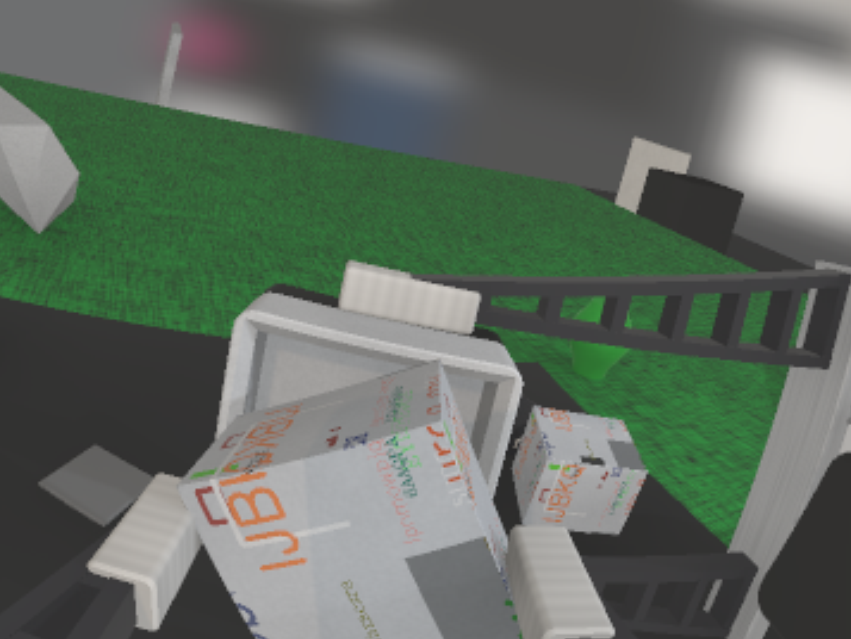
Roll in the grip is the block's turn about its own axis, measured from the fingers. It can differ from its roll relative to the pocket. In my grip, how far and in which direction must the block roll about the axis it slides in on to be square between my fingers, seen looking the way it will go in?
27° clockwise

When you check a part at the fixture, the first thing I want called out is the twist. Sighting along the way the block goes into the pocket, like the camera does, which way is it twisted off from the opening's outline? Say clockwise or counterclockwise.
counterclockwise

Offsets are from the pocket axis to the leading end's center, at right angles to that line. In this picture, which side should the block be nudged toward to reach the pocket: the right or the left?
It should be nudged toward the left.

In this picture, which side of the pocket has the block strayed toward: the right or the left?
It has strayed toward the right.

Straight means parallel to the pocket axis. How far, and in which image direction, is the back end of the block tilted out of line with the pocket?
3° to the left

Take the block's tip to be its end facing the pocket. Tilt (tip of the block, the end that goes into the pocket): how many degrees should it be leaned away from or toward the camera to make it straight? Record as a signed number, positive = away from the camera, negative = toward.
-2°

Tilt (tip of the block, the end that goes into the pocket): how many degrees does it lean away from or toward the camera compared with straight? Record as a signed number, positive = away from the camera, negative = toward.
2°

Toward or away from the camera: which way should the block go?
Toward the camera
